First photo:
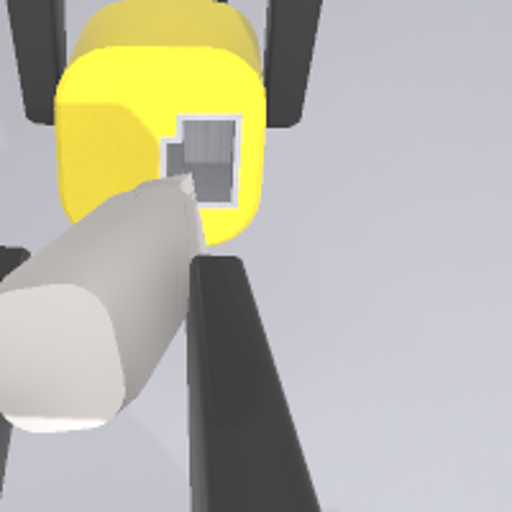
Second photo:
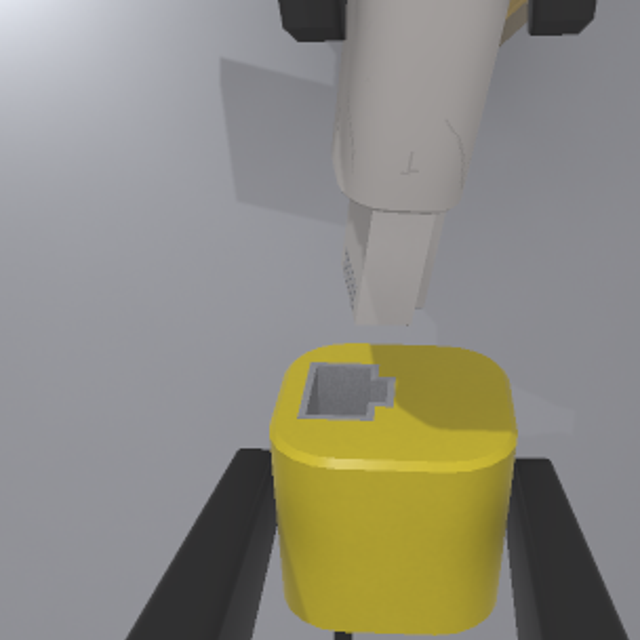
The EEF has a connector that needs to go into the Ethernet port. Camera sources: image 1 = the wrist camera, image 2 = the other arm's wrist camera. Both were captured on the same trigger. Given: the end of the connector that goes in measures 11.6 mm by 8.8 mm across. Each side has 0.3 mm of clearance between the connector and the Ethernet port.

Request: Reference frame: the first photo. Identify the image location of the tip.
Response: (175, 219)

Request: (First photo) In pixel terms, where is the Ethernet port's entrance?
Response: (207, 162)

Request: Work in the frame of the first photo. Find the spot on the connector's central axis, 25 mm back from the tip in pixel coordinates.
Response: (133, 266)

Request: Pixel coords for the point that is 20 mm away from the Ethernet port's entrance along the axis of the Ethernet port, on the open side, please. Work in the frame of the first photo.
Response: (206, 224)

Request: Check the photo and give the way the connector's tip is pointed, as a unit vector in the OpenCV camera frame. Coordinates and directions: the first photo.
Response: [0.25, -0.31, 0.92]

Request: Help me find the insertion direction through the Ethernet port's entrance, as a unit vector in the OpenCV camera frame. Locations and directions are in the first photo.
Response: [0.10, -0.53, 0.85]

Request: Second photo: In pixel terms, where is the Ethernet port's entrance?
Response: (340, 390)

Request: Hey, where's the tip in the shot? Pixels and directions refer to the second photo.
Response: (374, 295)

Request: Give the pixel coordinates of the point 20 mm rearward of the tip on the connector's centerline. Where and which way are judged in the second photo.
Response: (403, 132)

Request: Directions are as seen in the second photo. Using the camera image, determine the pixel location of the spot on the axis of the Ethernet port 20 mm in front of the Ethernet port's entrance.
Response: (336, 228)

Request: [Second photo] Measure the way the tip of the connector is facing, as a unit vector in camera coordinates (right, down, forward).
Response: [-0.16, 0.62, 0.77]

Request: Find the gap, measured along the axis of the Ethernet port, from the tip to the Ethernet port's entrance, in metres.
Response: 0.011

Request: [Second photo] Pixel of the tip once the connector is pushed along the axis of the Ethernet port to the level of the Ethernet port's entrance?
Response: (374, 376)

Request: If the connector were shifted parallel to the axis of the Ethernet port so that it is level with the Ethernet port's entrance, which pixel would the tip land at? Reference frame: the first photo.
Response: (178, 187)

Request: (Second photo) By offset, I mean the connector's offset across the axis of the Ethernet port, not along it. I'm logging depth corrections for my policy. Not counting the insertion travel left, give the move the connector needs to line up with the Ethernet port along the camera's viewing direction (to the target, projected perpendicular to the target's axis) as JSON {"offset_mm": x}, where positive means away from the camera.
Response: {"offset_mm": -4}

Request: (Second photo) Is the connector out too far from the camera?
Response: Yes

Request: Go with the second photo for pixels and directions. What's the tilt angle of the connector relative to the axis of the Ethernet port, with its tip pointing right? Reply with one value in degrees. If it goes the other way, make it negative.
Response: -8

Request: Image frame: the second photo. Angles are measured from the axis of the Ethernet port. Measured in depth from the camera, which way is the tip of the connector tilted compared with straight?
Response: Away from the camera

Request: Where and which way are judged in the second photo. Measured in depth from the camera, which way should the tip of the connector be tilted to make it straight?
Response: Toward the camera

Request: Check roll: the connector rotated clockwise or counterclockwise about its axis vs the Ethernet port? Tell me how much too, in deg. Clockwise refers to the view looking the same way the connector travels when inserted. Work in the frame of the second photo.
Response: 13° counterclockwise

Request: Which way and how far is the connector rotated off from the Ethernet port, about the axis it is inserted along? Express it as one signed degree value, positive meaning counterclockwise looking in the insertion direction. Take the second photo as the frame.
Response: +13°

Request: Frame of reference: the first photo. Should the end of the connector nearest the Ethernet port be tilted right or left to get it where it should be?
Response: left

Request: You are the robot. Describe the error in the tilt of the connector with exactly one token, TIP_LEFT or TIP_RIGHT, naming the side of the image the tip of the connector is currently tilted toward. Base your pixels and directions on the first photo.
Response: TIP_RIGHT
